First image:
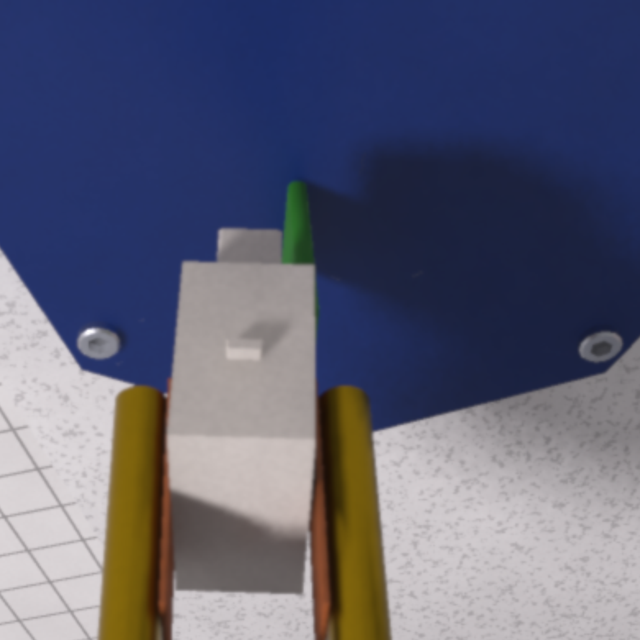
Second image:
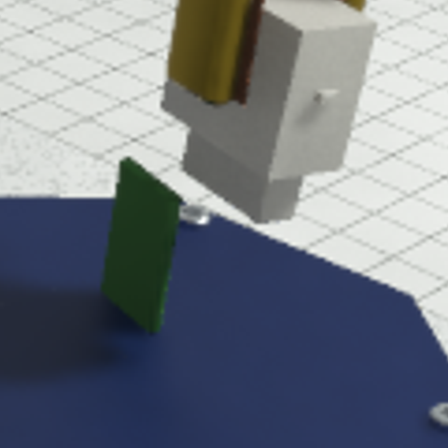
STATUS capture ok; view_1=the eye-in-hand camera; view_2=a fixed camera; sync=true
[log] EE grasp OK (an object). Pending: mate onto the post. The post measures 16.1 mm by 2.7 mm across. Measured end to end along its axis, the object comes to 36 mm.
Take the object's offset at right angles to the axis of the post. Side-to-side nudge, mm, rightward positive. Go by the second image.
-14 mm
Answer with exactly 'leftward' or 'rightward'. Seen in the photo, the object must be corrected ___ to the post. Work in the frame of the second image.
leftward
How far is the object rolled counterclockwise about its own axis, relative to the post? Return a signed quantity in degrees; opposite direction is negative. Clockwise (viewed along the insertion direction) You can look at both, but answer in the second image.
2.0
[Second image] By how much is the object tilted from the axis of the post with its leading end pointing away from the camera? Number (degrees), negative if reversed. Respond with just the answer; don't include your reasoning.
-2.8
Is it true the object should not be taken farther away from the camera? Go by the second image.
No
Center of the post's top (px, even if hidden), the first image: (305, 352)
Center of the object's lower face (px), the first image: (249, 291)
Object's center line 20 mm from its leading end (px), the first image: (244, 411)
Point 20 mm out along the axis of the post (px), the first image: (315, 468)
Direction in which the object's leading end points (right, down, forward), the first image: [0.04, -0.76, 0.65]
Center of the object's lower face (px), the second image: (235, 194)
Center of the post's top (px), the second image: (151, 176)
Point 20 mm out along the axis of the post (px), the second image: (168, 68)
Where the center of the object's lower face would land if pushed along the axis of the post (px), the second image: (234, 200)
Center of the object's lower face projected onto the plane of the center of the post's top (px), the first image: (249, 285)
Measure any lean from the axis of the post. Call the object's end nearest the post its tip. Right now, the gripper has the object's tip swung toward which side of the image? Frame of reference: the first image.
Right
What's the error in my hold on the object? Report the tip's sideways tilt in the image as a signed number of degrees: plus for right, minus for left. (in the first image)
3.7°
